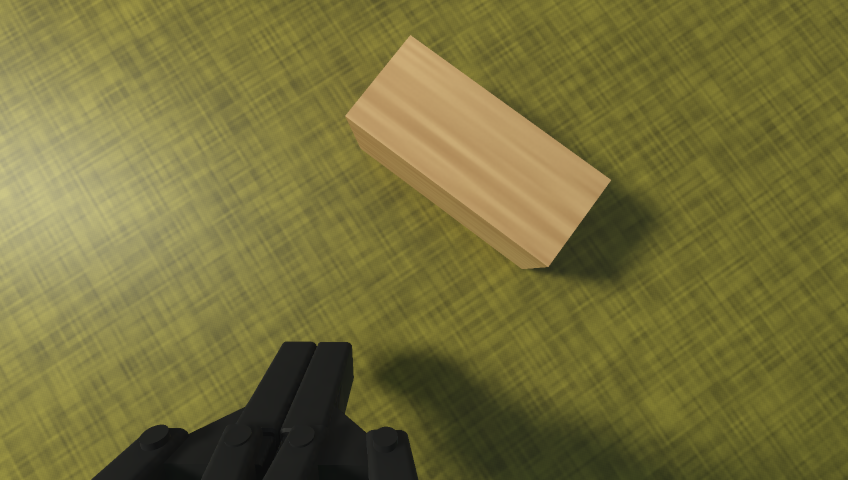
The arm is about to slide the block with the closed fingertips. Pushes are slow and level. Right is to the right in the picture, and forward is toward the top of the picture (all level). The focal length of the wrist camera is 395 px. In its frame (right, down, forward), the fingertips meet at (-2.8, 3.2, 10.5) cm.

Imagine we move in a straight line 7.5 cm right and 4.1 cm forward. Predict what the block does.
It slides, and turns counterclockwise by about 35° (seen from above).

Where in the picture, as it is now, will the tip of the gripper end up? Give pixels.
(594, 209)

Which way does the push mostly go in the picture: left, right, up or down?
right

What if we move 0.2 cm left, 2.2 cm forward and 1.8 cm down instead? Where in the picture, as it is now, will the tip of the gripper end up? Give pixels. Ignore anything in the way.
(330, 276)

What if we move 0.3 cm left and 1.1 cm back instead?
(305, 402)

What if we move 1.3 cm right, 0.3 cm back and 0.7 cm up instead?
(363, 377)
